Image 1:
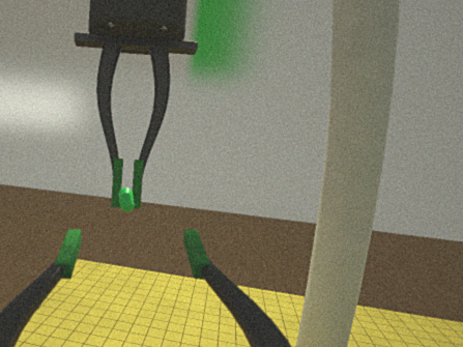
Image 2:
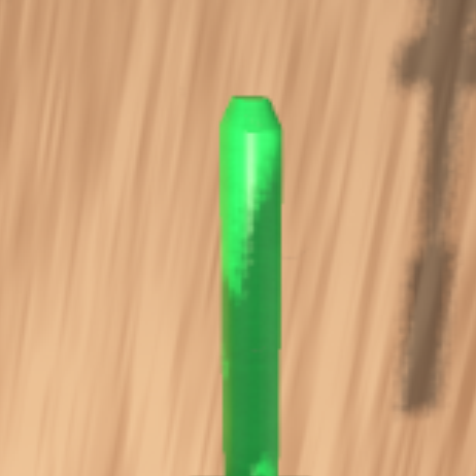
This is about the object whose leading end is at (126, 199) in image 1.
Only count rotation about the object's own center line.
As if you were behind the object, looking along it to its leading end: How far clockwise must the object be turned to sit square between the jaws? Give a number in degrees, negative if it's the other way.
-11

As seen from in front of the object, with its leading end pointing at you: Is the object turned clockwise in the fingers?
no

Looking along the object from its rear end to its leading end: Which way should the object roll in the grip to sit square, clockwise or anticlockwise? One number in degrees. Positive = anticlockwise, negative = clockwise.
11

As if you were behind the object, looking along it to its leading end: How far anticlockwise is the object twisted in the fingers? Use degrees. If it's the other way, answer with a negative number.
-11
